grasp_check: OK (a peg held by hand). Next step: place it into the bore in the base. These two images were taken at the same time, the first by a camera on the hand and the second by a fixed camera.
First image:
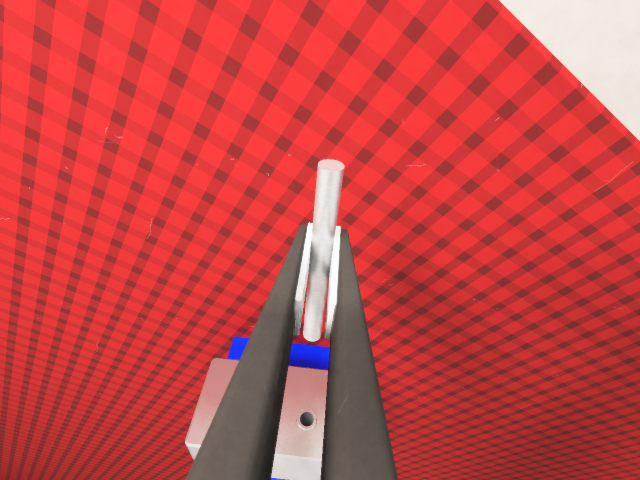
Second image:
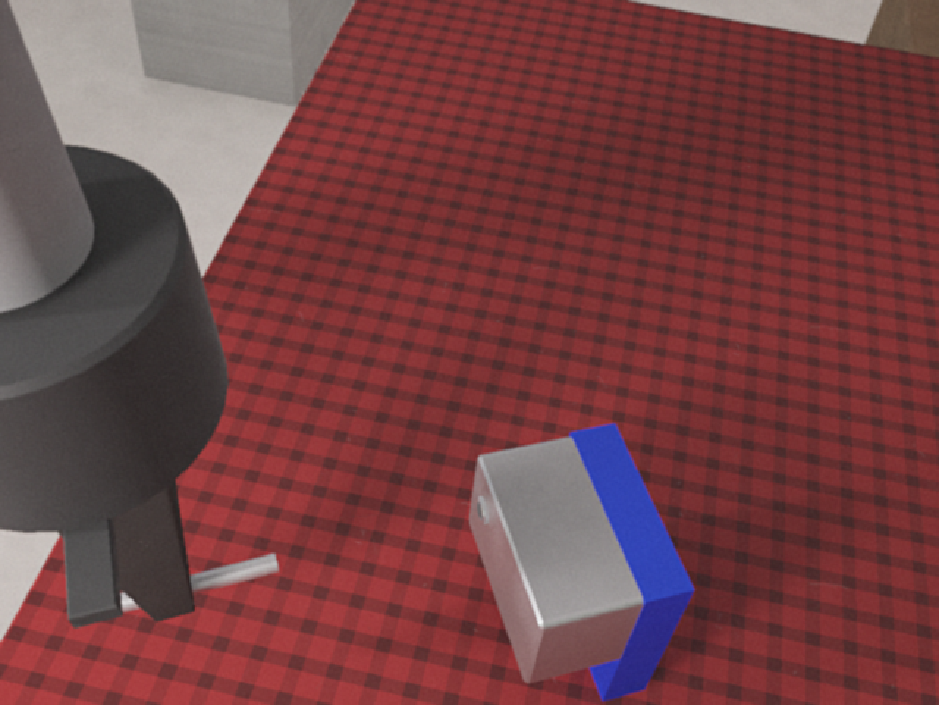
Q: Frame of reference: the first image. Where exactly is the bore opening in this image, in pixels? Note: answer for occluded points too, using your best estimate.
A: (306,419)

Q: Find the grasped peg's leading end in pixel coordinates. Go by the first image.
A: (312,333)

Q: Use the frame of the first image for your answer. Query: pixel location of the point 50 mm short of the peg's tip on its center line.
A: (324,227)

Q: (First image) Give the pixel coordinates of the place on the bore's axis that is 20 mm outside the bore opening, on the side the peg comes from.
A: (308,402)

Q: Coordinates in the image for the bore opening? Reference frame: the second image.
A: (479,511)

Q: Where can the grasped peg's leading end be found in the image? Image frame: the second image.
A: (277,562)

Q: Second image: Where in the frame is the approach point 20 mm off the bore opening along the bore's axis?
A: (428,522)

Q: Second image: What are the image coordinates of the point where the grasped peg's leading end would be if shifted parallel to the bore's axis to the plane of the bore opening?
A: (480,516)

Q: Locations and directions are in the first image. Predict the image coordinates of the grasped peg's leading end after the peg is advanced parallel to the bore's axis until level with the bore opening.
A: (303,416)

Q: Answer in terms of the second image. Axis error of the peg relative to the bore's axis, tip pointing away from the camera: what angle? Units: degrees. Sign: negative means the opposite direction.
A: -4

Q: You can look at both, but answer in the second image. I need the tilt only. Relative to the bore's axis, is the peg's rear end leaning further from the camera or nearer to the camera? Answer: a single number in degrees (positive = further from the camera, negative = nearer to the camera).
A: 4

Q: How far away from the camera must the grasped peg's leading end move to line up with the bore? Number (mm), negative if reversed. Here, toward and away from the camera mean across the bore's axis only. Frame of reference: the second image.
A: 0.1

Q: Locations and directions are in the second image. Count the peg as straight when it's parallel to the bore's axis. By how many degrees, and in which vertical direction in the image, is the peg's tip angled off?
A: 2° up

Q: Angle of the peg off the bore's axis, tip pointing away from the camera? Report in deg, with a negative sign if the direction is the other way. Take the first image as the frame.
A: -5

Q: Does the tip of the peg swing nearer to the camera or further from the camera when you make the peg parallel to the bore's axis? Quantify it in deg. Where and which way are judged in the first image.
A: Further, 5 degrees
